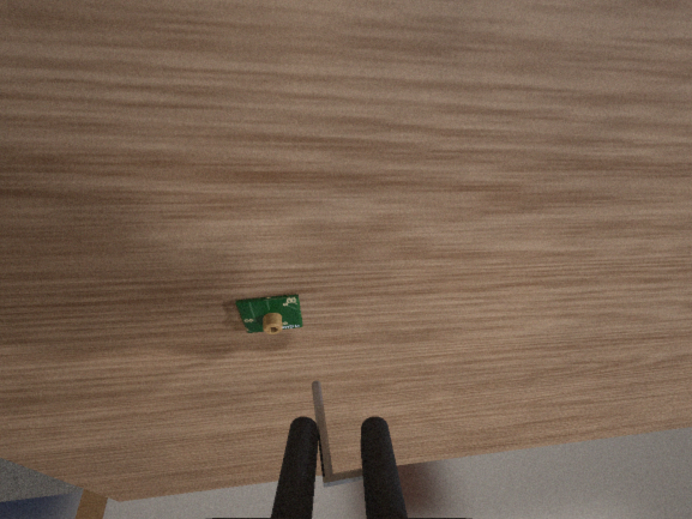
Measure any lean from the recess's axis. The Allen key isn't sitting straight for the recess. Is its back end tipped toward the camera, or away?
Toward
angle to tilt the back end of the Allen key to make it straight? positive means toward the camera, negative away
-4.1°
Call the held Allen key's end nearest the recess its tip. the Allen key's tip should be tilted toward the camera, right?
yes
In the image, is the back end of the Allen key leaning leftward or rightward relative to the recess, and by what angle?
Rightward, 1.6°
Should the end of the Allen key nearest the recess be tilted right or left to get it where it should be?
right
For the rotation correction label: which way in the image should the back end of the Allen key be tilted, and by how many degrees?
Left, 1.6°
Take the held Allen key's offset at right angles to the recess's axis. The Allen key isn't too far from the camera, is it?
Yes, it is.
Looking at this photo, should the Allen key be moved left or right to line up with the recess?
It should be moved left.
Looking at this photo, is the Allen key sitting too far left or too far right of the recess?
It's sitting too far right.
